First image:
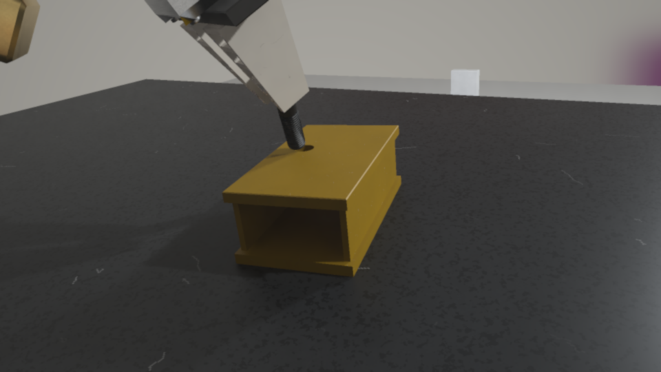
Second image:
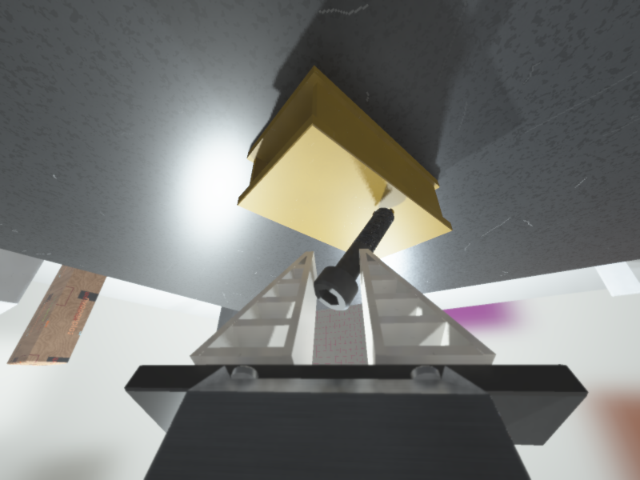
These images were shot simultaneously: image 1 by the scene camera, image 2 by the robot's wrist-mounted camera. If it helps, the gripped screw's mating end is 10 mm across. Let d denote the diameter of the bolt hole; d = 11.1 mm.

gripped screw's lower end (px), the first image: (296, 143)

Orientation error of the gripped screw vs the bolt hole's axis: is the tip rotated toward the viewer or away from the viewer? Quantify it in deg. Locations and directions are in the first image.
away, 35°

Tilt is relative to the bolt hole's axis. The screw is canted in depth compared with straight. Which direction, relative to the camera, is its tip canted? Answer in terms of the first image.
Away from the camera
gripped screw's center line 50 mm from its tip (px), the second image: (335, 287)

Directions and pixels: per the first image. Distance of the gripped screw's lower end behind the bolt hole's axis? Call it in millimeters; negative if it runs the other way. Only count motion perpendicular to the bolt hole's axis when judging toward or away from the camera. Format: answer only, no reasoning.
-1.6

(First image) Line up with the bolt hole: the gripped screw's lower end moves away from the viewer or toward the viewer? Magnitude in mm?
away, 1.6 mm

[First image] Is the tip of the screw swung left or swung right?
It's swung right.
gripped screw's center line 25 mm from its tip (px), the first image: (288, 113)
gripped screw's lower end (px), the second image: (385, 215)
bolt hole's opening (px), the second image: (383, 213)
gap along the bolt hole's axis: 3.9 mm
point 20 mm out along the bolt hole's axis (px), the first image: (299, 112)
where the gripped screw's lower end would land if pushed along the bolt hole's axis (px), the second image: (384, 209)
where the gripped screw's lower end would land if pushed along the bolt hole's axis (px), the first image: (297, 149)
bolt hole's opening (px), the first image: (304, 148)
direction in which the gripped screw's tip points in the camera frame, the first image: [0.10, 0.53, 0.85]
